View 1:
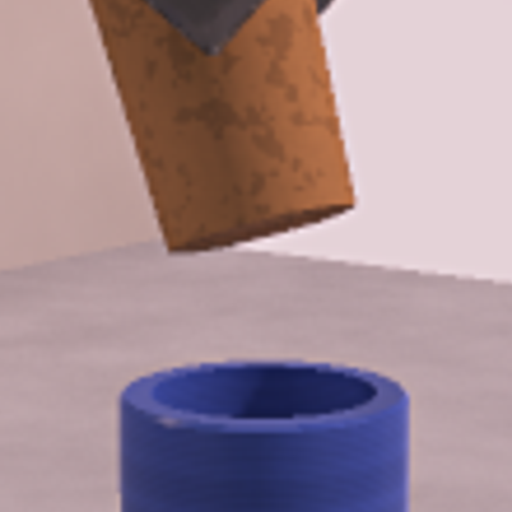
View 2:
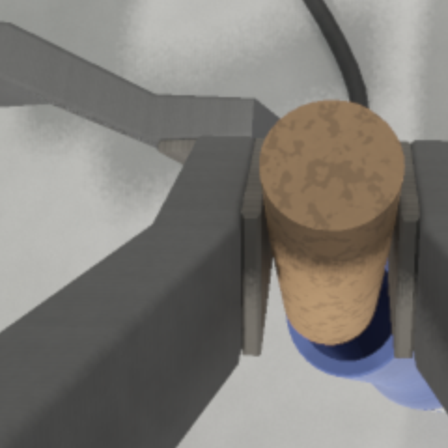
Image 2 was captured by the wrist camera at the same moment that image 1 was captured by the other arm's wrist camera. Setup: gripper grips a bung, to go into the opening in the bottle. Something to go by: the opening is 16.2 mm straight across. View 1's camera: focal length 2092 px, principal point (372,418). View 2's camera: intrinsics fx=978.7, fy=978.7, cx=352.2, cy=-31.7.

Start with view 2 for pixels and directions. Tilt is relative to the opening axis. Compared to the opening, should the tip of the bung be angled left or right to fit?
Right.
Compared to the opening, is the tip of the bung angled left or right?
Left.
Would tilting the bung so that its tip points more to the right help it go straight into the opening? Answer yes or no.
yes
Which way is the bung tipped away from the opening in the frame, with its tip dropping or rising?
dropping
